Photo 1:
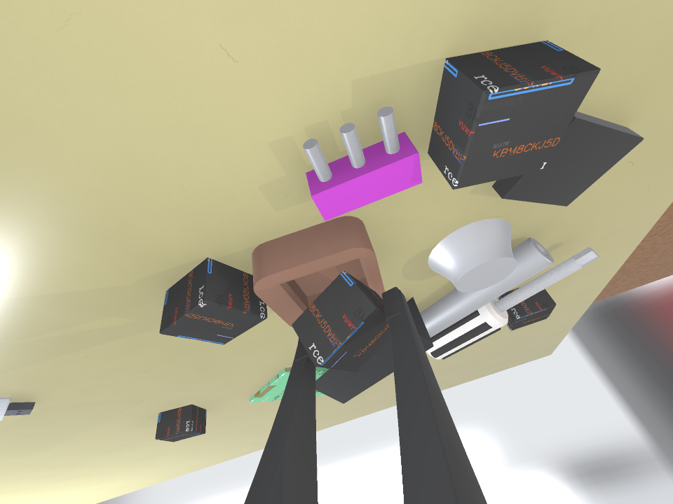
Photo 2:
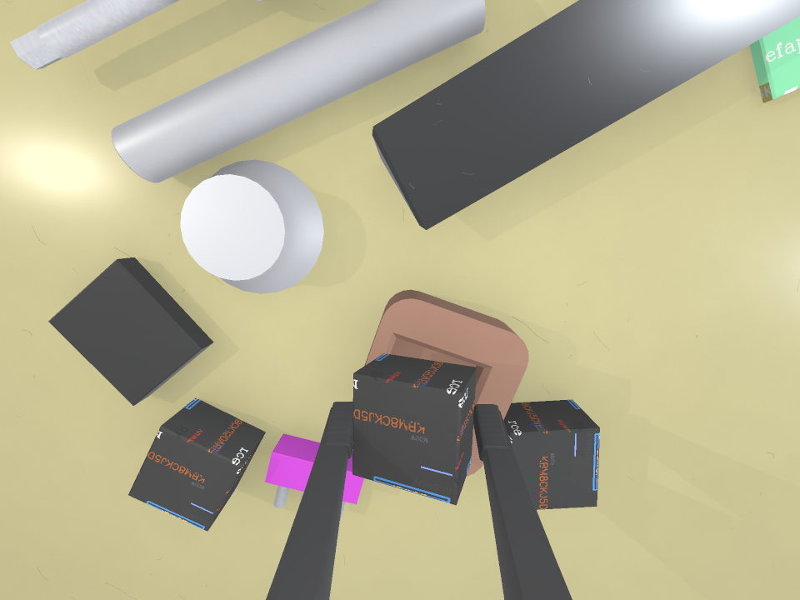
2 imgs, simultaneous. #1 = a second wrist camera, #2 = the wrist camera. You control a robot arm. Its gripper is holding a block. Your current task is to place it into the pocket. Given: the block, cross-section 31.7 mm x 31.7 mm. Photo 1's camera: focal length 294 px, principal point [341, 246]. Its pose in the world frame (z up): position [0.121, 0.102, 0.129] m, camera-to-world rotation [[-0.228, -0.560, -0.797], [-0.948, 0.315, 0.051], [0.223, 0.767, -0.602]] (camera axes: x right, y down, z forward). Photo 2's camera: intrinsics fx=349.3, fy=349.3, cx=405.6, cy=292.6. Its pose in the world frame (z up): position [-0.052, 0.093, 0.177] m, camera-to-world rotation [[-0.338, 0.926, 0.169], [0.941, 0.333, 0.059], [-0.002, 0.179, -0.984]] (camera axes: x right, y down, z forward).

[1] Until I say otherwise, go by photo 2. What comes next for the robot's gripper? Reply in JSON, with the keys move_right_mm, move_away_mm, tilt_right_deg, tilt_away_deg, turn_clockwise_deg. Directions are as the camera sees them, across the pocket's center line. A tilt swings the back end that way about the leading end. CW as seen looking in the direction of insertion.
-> {"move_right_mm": -0.5, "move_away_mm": 0.9, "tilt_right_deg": 21, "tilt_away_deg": 6, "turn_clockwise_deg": 19}
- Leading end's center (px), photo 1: [336, 306]
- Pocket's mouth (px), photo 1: [332, 290]
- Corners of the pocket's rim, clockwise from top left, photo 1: [285, 285], [359, 260], [371, 294], [310, 314]
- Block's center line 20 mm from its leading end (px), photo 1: [361, 339]
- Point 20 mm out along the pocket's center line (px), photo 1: [342, 330]
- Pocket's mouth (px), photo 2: [424, 396]
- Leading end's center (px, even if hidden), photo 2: [426, 405]
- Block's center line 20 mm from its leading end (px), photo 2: [405, 434]
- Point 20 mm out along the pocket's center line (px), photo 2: [427, 427]
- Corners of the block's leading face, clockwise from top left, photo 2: [386, 354], [474, 368], [469, 458], [384, 437]
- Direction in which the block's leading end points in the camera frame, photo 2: [0.36, -0.11, 0.92]
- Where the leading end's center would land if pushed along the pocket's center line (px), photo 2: [425, 394]
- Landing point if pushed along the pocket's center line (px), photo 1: [332, 291]
